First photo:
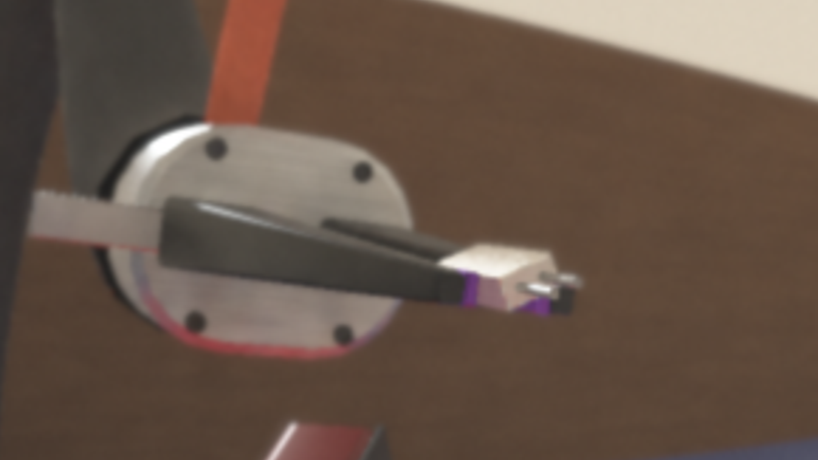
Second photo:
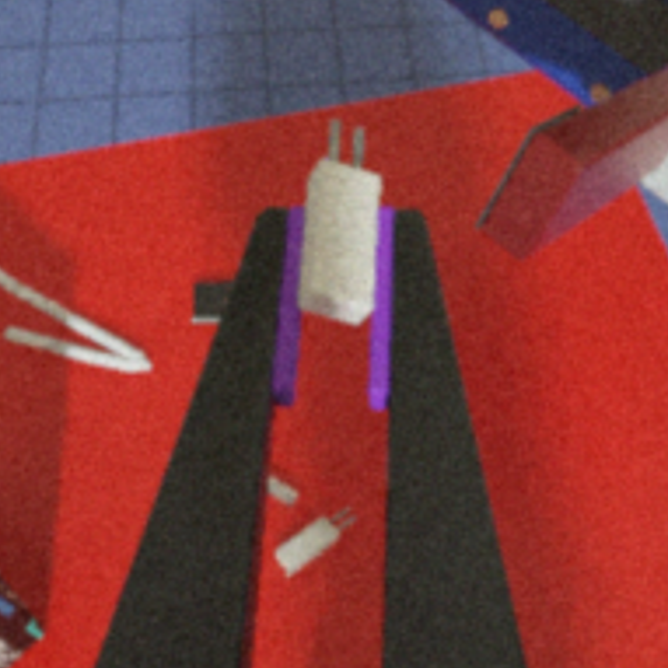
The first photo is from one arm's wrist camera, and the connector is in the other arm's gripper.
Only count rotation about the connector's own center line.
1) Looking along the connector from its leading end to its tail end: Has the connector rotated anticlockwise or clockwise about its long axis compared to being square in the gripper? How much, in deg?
27° anticlockwise
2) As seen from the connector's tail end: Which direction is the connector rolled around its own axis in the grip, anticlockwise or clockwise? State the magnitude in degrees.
27° clockwise
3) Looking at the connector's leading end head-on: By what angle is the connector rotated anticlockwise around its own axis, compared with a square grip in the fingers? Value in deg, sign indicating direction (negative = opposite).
27
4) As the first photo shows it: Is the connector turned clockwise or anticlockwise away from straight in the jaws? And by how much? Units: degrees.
27° anticlockwise
